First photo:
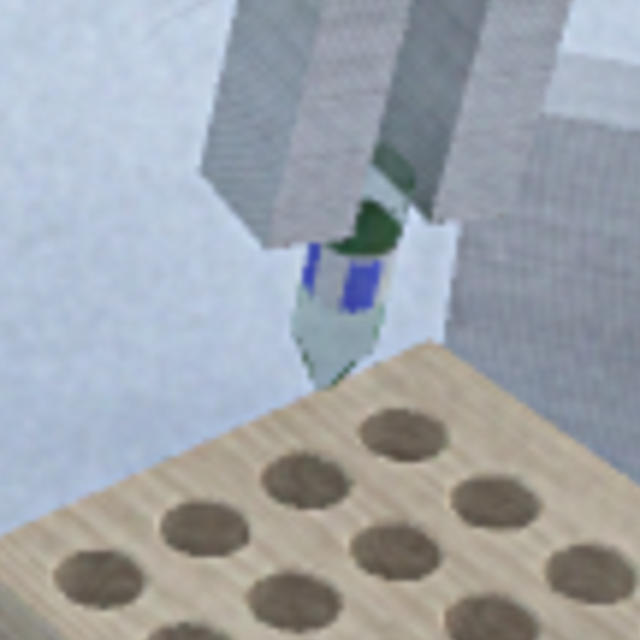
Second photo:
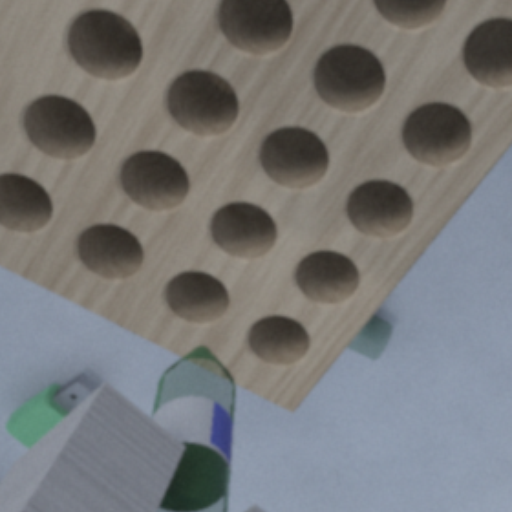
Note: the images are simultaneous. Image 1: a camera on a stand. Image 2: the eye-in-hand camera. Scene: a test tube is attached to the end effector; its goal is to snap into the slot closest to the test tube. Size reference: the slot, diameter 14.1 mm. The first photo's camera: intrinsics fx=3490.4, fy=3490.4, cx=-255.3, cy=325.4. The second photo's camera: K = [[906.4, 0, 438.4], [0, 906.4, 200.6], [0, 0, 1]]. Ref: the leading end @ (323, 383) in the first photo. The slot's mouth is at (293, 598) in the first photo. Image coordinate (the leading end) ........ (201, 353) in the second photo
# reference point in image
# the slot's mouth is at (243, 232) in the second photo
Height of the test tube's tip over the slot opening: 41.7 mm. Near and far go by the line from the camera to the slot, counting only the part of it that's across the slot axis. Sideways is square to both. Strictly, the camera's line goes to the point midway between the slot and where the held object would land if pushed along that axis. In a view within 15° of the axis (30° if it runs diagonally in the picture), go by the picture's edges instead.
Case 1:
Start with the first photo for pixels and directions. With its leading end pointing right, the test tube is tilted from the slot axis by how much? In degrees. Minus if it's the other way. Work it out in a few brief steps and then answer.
Leading end at (323, 383)
30 mm back along its center line: (355, 237)
If it were straight, that would be at (343, 213)
The difference has a component of 14.5 px right
At about 7.3 px/mm, that's 14.5 / 7.3 = 2.0 mm
Its back end leans asin(2.0 / 30) = 4° that way, so its leading end points left
Final answer: -4

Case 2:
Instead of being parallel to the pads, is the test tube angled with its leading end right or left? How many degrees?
Right, 8°

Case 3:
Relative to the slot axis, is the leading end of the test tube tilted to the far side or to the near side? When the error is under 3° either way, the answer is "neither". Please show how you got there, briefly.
If it were straight, the test tube would be seen about 53° from end-on
It's seen about 44° from end-on
Its back end leans 53 - 44 = 9° to the near side, so its leading end points to the far side
Final answer: Far side

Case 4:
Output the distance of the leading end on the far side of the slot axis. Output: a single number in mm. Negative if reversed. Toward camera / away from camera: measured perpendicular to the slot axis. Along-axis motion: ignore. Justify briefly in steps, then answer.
The first photo: leading end at (323, 383), slot at (293, 598)
The second photo: leading end at (201, 353), slot at (243, 232)
Let g be the gap along the axis, d the offset away from the first photo's camera, and s the offset to the right in the first photo
s ≈ 0.6 mm
In the first photo it looks 31.4 mm out along the axis: 0.76 g + 0.65 d = 31.4
In the second photo it looks 0.1 mm across the axis (right is positive): -0.86 d - 0.51 s = 0.1
Solving: g = 41.7 mm, d = -0.5 mm
Final answer: -0.5
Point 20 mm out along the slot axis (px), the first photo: (305, 497)
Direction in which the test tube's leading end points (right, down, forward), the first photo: [-0.03, 0.69, 0.73]
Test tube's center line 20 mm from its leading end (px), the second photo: (192, 425)
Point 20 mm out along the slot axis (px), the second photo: (224, 285)
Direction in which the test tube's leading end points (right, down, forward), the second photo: [-0.17, -0.39, 0.91]
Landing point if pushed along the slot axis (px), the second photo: (244, 229)
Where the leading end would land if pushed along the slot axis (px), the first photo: (297, 601)
